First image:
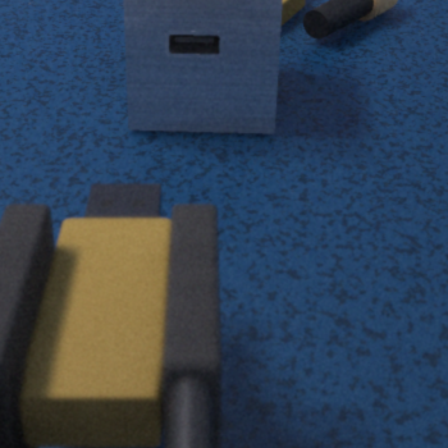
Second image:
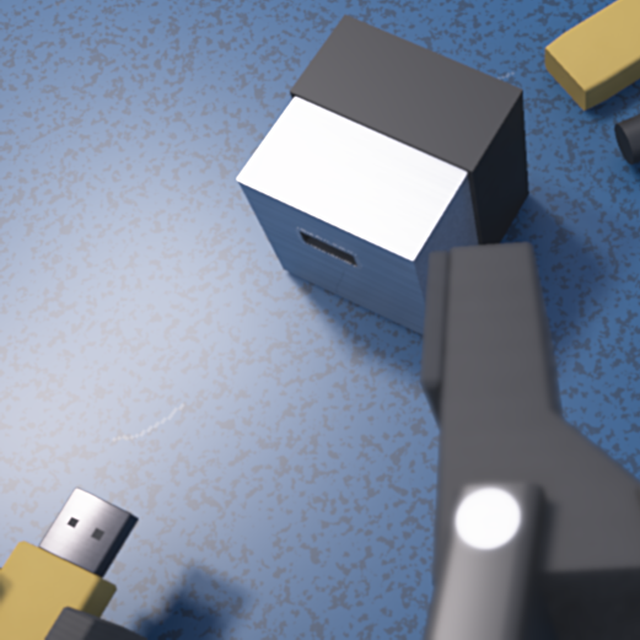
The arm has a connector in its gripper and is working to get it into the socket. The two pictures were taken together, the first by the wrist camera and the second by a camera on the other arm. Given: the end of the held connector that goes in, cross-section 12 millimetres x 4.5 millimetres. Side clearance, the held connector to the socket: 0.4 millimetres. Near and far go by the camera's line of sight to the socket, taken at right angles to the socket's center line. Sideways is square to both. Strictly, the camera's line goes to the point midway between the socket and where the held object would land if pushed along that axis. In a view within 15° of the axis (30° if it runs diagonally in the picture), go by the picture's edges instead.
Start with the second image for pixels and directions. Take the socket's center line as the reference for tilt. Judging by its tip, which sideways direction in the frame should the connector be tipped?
Right

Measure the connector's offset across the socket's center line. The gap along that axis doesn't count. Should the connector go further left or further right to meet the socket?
right

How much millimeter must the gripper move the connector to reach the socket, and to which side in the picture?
8.0 mm to the right

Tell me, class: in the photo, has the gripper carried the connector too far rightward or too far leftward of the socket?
It has carried it too far leftward.

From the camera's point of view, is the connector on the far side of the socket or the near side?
The far side
